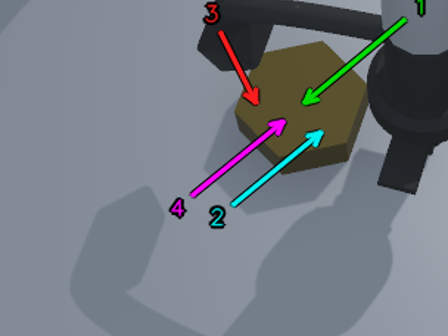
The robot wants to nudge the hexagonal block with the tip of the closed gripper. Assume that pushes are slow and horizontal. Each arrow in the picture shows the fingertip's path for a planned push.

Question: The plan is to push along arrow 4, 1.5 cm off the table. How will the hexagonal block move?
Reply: It slides along with almost no turn.
